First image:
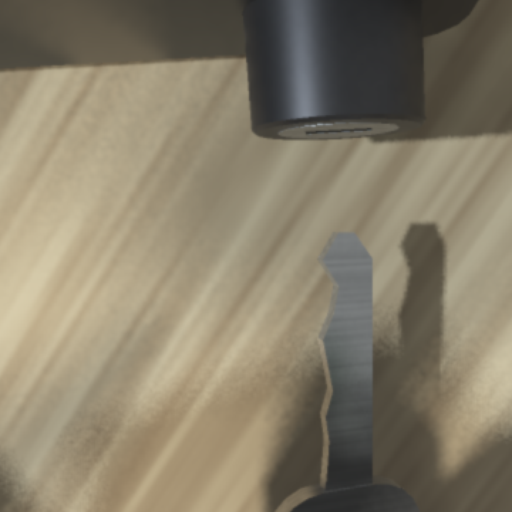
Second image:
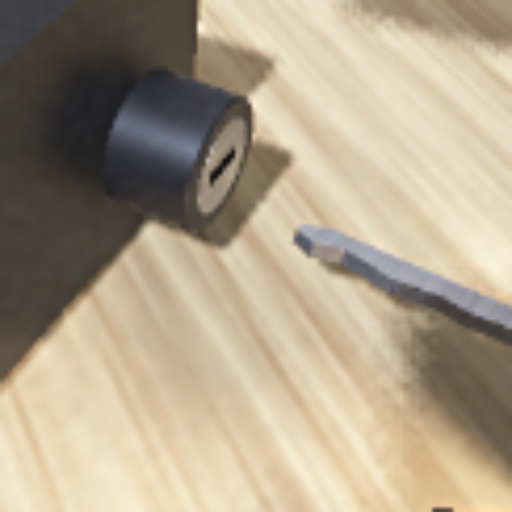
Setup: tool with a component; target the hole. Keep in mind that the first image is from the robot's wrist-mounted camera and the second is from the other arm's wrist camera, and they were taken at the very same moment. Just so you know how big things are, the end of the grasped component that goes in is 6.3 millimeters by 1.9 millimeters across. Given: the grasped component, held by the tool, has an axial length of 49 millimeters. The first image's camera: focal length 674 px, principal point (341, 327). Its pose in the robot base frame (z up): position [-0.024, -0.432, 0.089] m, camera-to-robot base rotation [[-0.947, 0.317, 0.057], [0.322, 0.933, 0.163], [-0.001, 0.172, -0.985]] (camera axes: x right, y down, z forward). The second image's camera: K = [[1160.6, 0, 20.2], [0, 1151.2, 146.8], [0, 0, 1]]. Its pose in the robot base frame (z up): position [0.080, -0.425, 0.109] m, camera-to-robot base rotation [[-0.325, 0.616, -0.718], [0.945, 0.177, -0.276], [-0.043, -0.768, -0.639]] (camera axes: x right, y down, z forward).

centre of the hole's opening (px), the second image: (222, 166)

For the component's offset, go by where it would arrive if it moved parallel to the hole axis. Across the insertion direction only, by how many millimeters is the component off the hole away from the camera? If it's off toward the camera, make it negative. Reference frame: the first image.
+5.8 mm

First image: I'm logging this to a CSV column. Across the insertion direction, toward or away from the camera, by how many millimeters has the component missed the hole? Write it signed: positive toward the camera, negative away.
-5.8
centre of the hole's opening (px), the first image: (338, 130)

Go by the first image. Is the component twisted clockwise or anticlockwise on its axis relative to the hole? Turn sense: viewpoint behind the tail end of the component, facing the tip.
clockwise
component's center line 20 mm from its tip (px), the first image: (344, 402)
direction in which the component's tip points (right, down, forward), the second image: [-0.80, -0.37, 0.48]
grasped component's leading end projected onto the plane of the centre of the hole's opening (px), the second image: (218, 201)
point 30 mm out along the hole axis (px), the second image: (473, 261)
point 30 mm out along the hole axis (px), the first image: (353, 415)
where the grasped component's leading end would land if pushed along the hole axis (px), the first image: (338, 136)
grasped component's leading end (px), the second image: (297, 233)

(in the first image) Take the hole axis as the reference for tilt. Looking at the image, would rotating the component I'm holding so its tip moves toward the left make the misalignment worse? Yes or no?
No

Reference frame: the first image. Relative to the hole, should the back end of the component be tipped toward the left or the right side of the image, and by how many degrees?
Toward the right side, 3 degrees
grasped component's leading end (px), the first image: (343, 232)
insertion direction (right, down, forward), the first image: [-0.05, -0.98, -0.17]
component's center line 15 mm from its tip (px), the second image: (419, 287)
